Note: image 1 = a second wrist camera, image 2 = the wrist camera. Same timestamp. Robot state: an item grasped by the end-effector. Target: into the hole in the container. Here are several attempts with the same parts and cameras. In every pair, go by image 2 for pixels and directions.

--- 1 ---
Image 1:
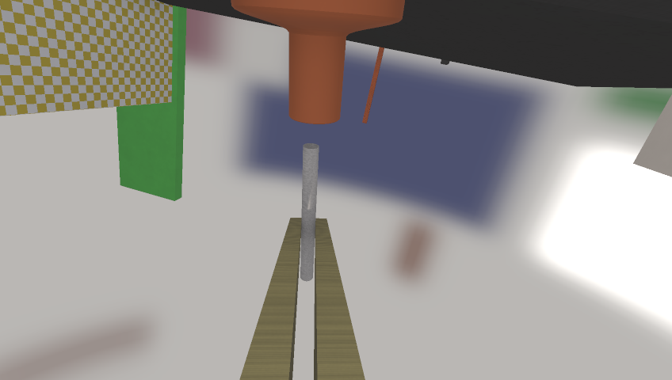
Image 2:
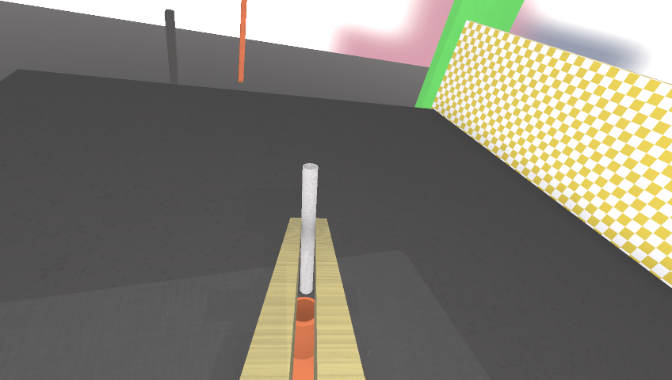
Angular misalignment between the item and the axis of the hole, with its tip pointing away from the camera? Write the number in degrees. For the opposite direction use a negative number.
0
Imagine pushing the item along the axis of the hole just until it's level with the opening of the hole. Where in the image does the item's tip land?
(305, 306)

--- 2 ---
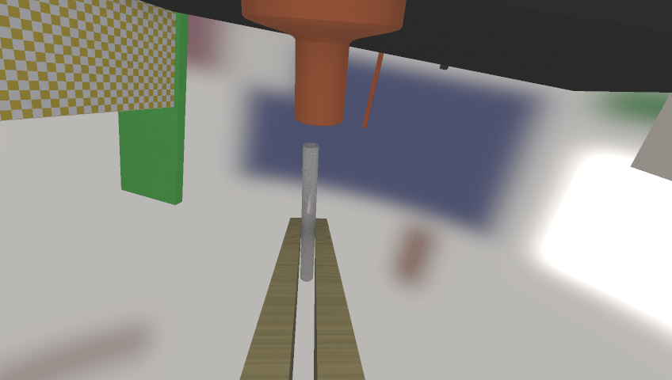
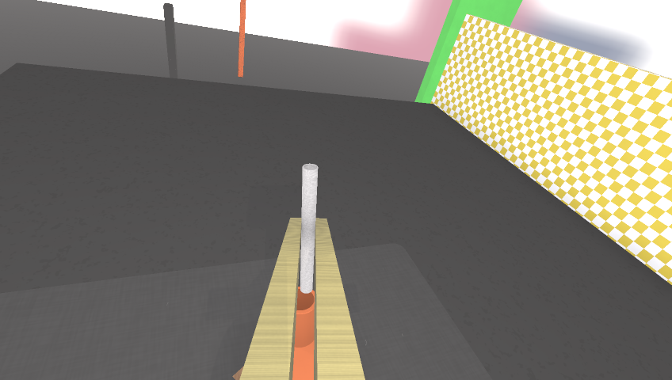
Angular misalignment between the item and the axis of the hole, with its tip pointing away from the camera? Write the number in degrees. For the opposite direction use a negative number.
0
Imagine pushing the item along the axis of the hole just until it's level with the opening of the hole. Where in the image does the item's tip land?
(305, 302)

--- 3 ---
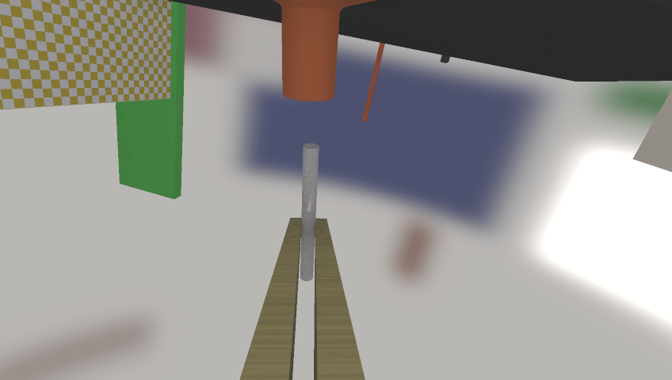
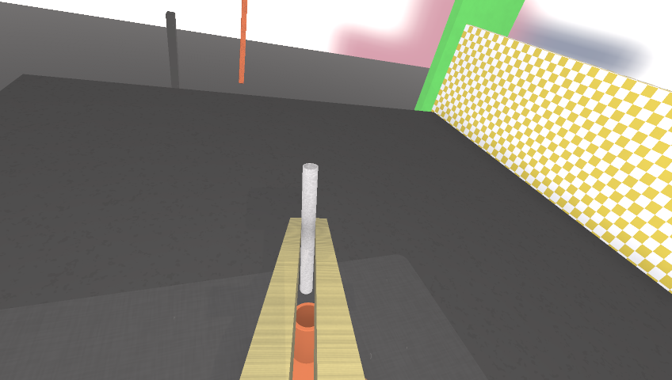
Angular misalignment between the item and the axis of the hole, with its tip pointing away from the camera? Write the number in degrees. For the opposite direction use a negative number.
0
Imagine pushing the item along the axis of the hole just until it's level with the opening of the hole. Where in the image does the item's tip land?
(305, 315)

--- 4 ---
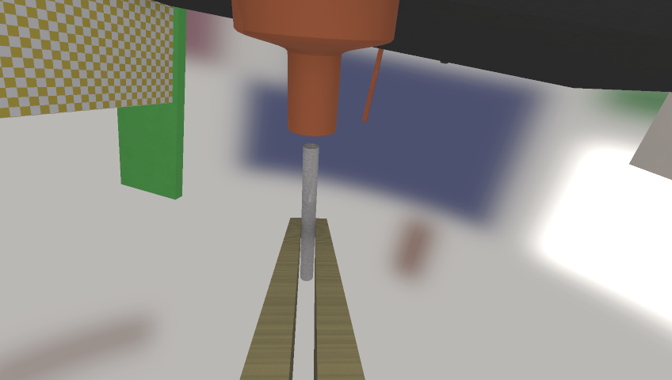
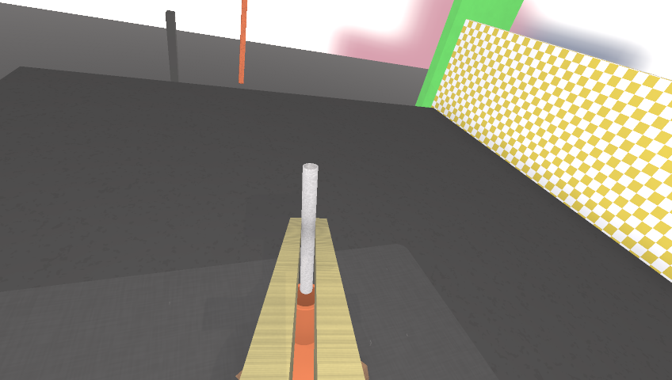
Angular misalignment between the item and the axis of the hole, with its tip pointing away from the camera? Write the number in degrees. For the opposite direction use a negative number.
0
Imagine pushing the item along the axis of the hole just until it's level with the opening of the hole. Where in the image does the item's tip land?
(305, 298)
